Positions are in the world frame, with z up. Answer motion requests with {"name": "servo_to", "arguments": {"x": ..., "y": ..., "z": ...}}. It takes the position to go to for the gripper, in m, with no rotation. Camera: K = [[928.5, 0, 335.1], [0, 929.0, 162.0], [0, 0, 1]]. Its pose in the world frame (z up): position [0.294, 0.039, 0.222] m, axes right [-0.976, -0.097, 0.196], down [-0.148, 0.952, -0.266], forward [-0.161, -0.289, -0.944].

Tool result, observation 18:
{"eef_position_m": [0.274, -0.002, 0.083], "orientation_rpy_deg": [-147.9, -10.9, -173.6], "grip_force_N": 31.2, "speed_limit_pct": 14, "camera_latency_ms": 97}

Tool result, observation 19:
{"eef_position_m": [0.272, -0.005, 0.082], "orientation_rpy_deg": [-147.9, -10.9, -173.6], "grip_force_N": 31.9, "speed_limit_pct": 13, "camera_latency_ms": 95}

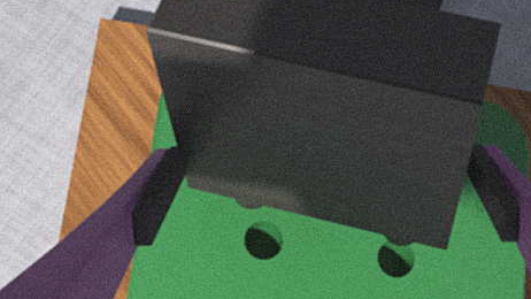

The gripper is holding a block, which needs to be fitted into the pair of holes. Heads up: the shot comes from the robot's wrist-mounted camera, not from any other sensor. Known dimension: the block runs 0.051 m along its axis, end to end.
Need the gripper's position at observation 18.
[0.274, -0.002, 0.083]
